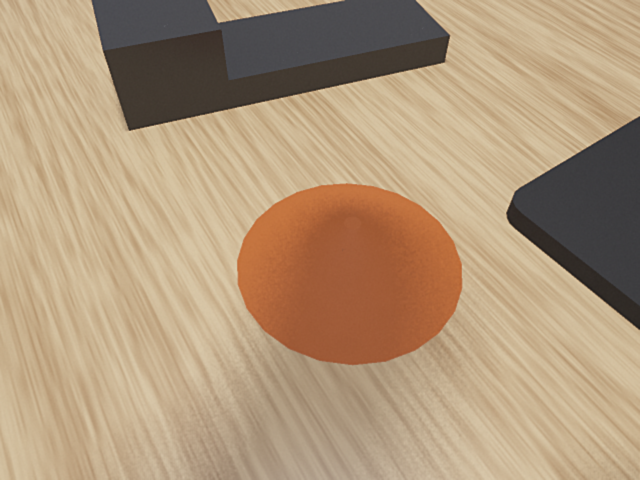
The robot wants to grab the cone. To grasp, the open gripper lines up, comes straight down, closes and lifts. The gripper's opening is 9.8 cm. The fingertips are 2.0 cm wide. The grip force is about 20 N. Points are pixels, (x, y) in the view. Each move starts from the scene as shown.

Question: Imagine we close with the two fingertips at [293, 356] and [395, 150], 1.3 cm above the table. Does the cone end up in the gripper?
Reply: No

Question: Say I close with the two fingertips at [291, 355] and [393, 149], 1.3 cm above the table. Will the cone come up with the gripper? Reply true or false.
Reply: false

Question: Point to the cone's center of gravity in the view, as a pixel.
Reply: [350, 252]
